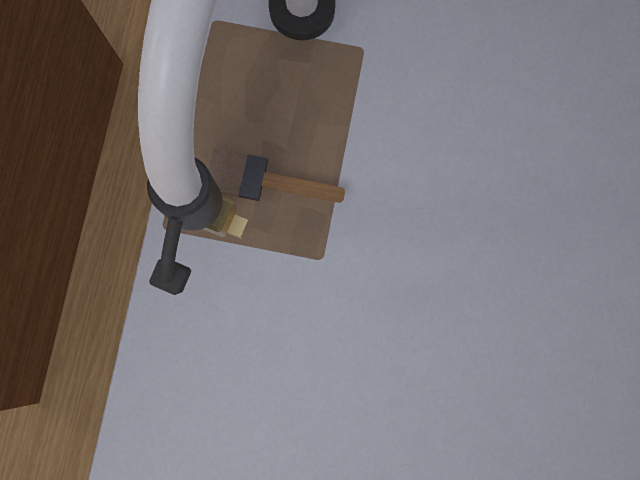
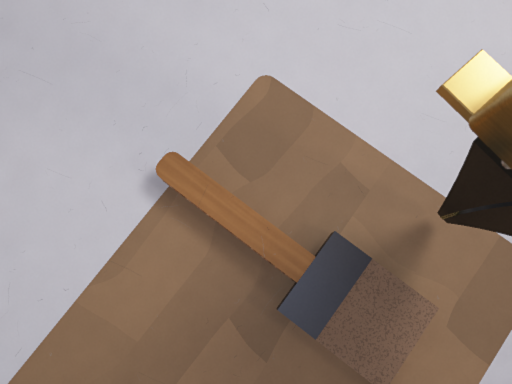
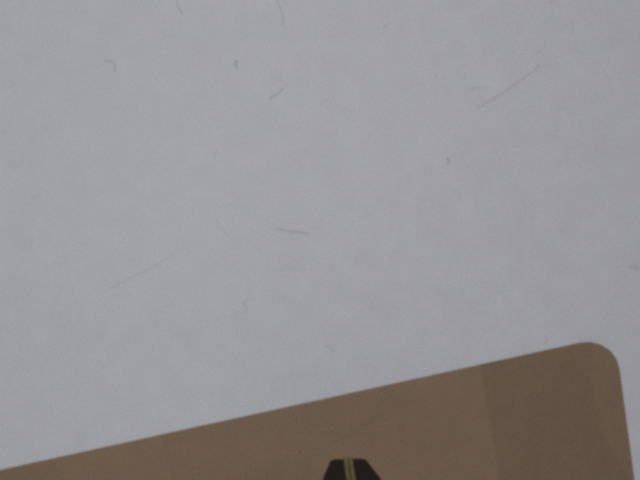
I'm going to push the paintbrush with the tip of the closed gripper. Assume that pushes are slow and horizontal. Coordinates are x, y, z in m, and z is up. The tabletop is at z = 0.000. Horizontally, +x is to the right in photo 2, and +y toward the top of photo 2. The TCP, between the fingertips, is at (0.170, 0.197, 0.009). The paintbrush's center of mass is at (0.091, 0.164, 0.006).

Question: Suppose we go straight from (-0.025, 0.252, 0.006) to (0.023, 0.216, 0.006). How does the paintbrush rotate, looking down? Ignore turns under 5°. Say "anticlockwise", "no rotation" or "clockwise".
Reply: no rotation
